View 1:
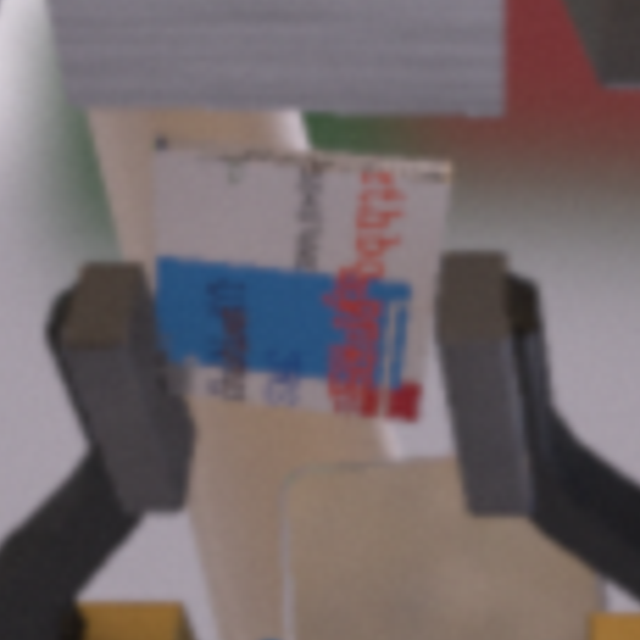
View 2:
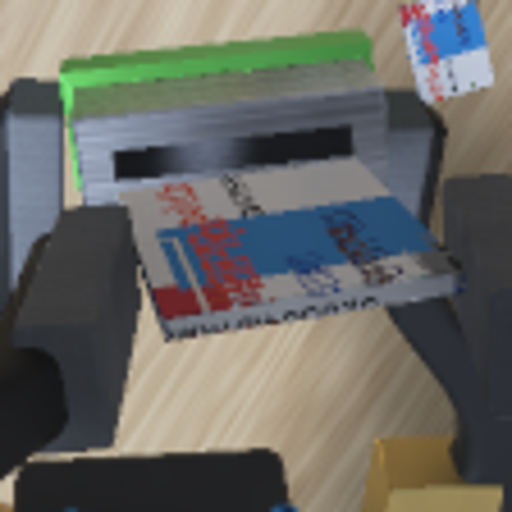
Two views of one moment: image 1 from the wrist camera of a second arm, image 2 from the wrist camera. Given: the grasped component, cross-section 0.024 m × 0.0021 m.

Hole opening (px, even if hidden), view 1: (288, 66)
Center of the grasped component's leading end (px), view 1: (300, 157)
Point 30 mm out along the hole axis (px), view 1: (313, 319)
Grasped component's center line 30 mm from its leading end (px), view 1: (289, 386)
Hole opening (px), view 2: (234, 153)
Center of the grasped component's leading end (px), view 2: (239, 184)
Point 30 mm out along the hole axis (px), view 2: (264, 254)
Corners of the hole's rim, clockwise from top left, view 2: (111, 151), (352, 125), (353, 156), (115, 182)
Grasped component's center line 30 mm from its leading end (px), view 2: (312, 295)
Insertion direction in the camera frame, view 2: [-0.12, -0.38, 0.92]
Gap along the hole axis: 9 mm
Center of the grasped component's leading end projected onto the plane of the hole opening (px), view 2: (231, 157)
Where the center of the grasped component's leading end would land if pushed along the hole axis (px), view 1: (292, 69)

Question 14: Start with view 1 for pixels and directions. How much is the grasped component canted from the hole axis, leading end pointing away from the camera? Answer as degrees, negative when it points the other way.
-1.2

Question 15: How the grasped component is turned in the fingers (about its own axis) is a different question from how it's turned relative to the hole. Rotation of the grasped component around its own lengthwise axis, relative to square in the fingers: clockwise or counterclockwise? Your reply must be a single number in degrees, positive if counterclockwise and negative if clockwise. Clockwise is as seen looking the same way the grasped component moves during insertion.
0.0

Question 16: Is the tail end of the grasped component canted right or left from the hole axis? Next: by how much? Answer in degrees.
Left, 6.0 degrees

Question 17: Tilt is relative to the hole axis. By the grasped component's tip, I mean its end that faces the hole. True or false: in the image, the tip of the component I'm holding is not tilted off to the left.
True

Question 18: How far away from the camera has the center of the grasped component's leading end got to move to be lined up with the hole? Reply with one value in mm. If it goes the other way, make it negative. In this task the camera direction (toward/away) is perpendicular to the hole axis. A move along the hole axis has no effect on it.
0

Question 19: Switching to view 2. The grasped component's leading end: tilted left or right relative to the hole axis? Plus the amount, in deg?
Left, 6.0 degrees

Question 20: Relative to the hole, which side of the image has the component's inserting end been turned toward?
Left
